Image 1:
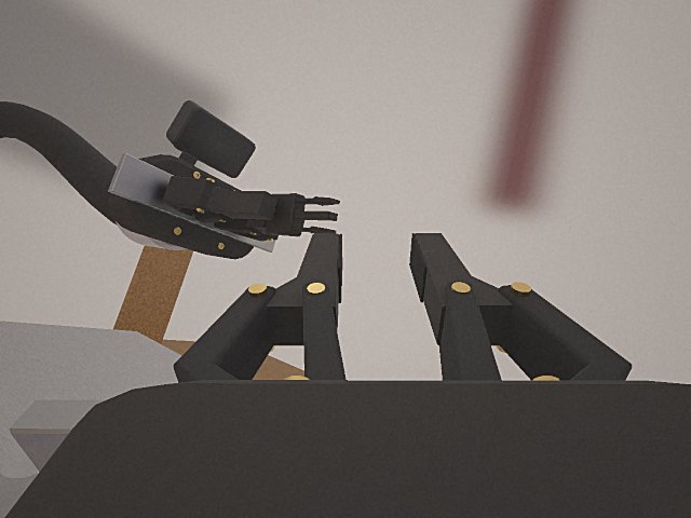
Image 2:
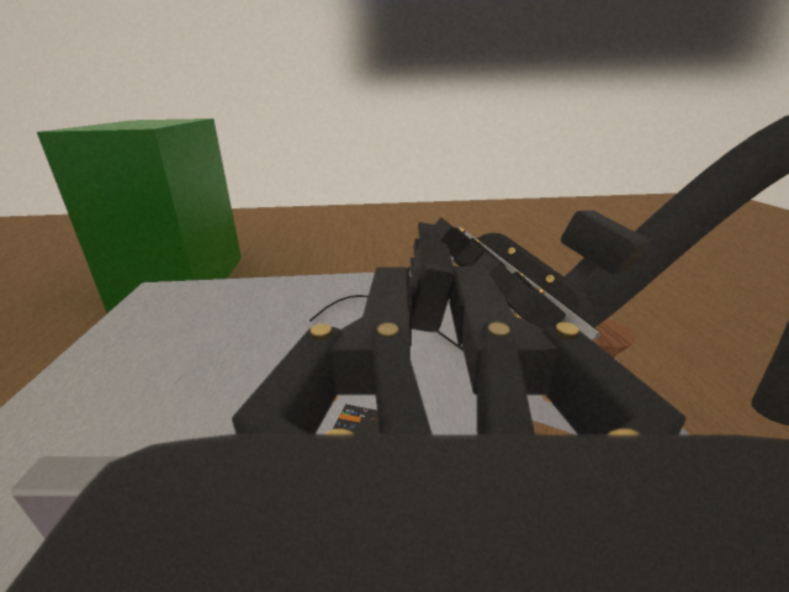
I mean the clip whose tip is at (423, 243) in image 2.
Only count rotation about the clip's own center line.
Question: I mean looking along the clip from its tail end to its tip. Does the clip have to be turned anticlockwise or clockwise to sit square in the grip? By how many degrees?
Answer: anticlockwise, 12°
